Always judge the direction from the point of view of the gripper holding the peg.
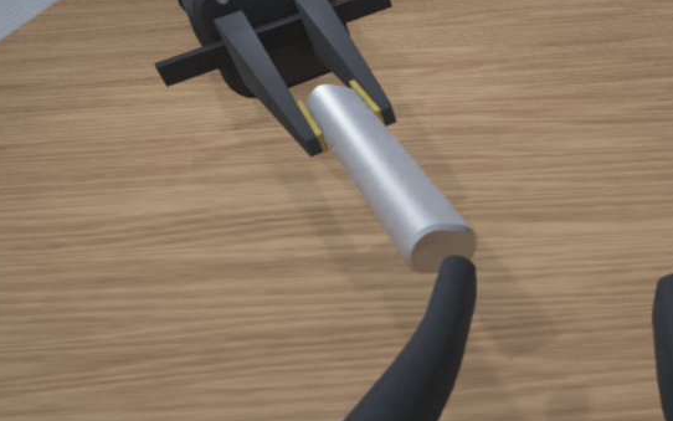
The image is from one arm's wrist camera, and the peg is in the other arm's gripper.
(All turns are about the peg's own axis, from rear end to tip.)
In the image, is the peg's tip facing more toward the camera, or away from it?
toward
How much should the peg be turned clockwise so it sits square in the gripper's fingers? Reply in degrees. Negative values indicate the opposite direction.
32
